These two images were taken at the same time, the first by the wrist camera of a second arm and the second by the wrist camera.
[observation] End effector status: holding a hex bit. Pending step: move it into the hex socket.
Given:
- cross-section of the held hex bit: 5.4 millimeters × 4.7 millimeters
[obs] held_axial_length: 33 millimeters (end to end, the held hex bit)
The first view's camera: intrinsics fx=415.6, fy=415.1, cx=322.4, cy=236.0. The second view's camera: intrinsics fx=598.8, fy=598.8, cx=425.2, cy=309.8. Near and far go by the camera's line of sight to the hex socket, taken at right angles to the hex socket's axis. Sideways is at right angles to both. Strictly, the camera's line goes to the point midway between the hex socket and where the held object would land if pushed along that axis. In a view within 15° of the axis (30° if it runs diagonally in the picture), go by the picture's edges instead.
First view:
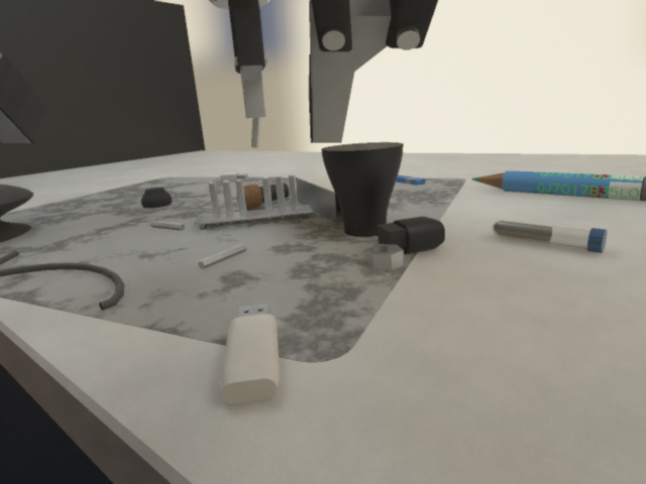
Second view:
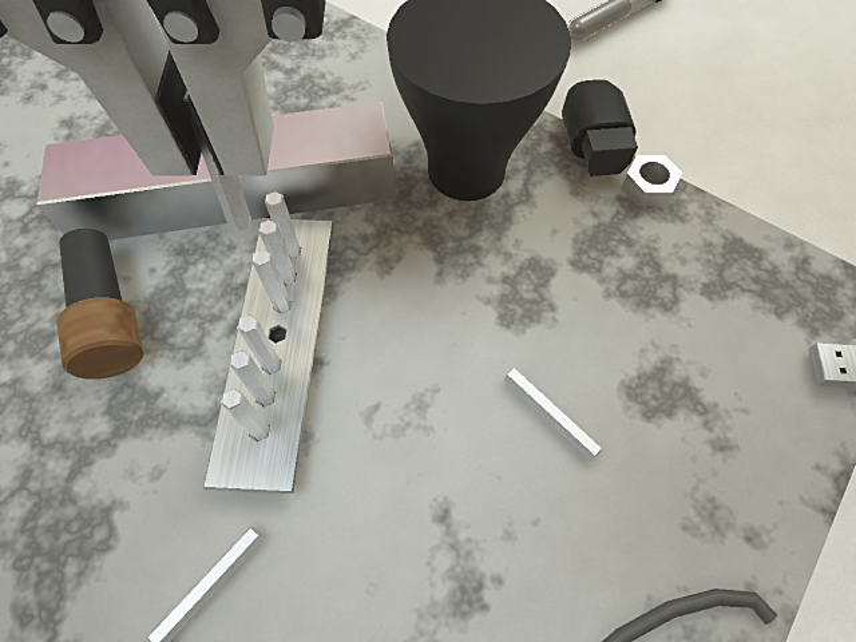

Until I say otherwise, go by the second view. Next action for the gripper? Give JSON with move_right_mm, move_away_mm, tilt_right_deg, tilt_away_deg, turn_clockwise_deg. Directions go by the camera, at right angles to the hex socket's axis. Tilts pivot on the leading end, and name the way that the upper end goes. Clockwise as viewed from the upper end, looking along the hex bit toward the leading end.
{"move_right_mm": -3.8, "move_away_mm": -2.9, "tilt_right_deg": -5, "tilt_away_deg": -9, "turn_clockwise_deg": 3}
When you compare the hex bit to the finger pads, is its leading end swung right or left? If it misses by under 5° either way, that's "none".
none
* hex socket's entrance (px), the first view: (256, 213)
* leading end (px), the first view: (254, 147)
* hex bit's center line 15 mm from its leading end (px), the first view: (256, 126)
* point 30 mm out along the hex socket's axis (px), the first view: (251, 174)
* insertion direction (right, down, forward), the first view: [0.07, 0.95, 0.29]
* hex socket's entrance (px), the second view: (277, 333)
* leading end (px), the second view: (240, 224)
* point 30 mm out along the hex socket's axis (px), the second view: (251, 283)
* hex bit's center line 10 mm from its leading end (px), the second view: (229, 190)
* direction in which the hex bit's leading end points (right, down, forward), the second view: [0.00, 0.61, 0.79]
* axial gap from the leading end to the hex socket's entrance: 49.1 mm
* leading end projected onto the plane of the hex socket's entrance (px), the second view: (285, 320)
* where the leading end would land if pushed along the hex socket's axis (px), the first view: (262, 213)
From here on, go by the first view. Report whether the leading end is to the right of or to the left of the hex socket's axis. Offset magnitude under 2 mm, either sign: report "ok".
right
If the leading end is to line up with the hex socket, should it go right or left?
left
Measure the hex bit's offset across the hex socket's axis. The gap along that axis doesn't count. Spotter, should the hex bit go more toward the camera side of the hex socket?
No
